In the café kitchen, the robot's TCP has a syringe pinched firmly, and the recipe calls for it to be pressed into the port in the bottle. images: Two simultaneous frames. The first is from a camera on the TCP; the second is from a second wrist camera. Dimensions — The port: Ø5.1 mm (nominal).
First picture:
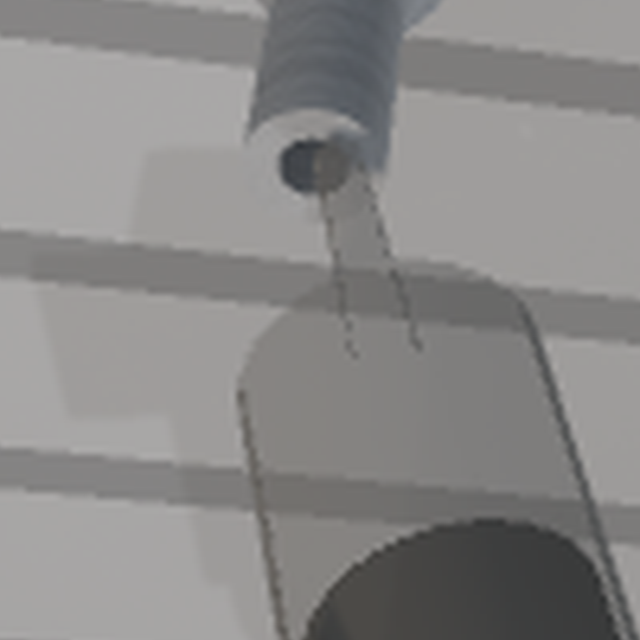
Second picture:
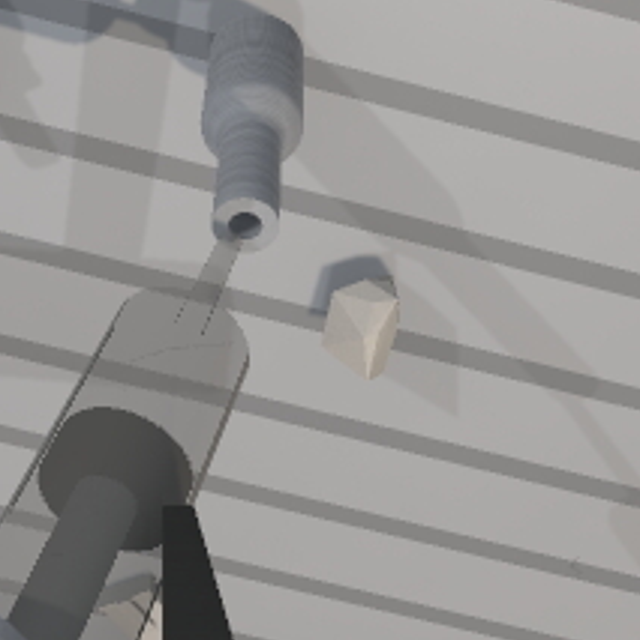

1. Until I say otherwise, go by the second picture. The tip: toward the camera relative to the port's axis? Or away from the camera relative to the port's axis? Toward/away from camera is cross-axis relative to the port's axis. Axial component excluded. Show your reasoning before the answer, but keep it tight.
The second picture: tip at [231, 239], port at [245, 225]
The first picture: tip at [336, 156], port at [313, 167]
Let g be the gap along the axis, d the offset away from the second picture's camera, and s the offset to the right in the second picture
s ≈ -1.9 mm
In the second picture it looks 2.2 mm out along the axis: 0.59 g + 0.81 d + 0.01 s = 2.2
In the first picture it looks -1.0 mm out along the axis: 0.61 g - 0.77 d + 0.18 s = -1.0
Solving: g = 1.2 mm, d = 1.8 mm
Answer: away
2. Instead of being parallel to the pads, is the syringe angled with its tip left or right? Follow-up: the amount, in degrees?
right, 19°
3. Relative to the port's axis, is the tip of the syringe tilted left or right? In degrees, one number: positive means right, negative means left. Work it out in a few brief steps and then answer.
Tip at [231, 239]
50 mm back along its center line: [112, 486]
If it were straight, that would be at [209, 503]
The difference has a component of 99.1 px left
At about 8.78 px/mm, that's 99.1 / 8.78 = 11.3 mm
Its rear end leans asin(11.3 / 50) = 13° that way, so its tip points right
Answer: 13
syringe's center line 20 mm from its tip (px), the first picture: [382, 337]
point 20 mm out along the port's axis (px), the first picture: [284, 356]
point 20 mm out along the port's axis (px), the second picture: [239, 313]
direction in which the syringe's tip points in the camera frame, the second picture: [0.32, -0.52, 0.79]
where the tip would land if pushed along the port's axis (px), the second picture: [231, 234]
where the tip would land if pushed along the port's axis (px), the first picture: [338, 145]
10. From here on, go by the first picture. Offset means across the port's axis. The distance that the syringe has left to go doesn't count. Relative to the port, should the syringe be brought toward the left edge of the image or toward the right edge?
It should be brought toward the left edge.
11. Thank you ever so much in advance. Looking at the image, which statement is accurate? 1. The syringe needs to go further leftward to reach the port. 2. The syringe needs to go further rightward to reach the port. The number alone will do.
1
